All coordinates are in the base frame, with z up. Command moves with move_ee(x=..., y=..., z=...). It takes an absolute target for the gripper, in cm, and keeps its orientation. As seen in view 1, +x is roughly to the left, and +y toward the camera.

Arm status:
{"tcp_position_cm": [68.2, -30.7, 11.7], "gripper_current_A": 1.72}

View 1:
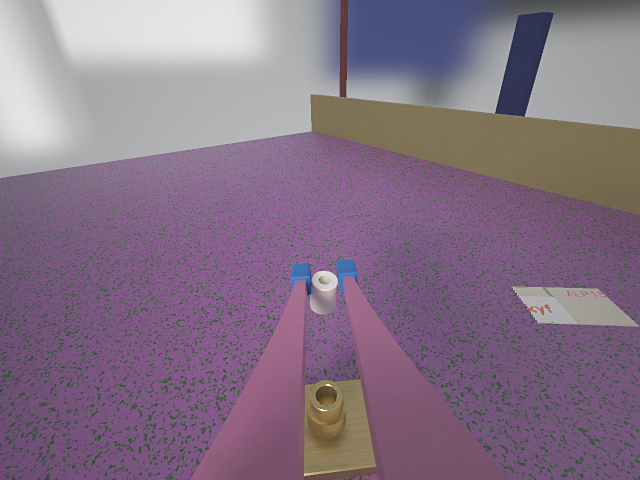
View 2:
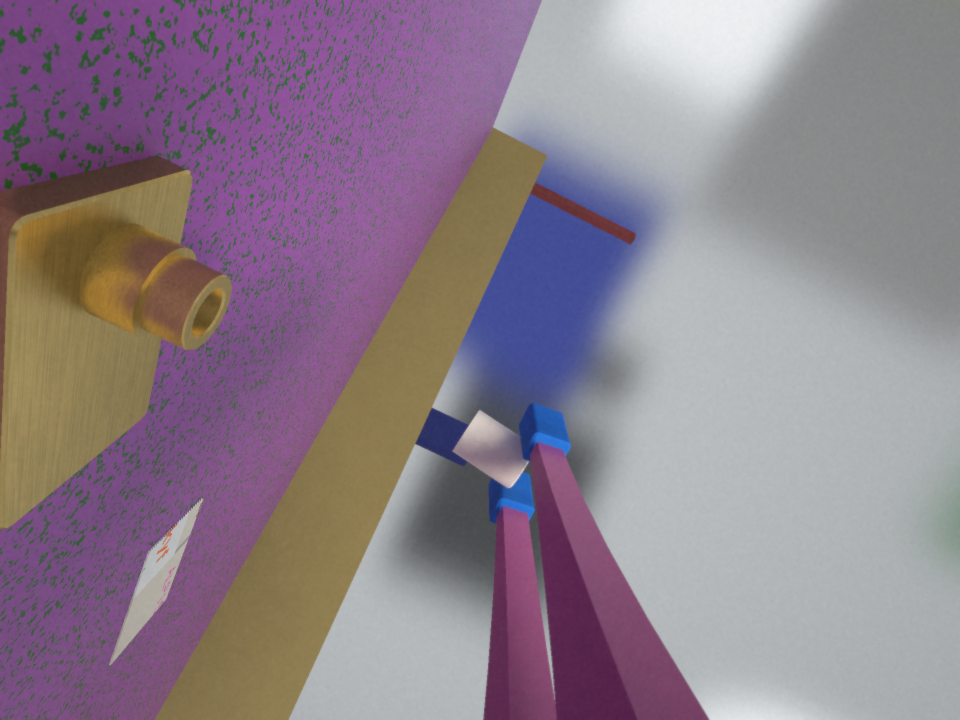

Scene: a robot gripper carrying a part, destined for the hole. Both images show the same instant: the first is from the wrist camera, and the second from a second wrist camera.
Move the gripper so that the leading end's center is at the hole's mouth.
move_ee(x=68.1, y=-30.7, z=4.6)

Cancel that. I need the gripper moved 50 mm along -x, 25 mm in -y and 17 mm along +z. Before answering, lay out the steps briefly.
Now at [68.2, -30.7, 11.7]
Move by [-5.0, -2.5, 1.7]
x: 68.2 - 5.0 = 63.2
y: -30.7 - 2.5 = -33.2
z: 11.7 + 1.7 = 13.4
Final answer: move_ee(x=63.2, y=-33.2, z=13.4)
